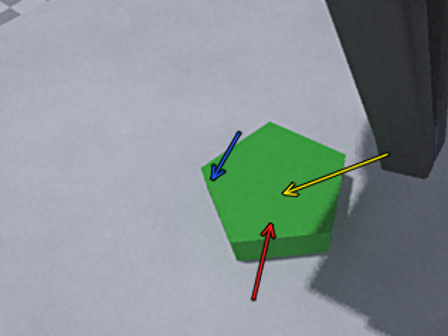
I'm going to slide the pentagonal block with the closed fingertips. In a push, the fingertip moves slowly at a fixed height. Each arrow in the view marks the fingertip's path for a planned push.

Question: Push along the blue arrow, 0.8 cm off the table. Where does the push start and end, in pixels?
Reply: From [239, 133] to [213, 178]

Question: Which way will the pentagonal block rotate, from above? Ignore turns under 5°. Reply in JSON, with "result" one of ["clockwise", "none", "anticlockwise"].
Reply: {"result": "anticlockwise"}
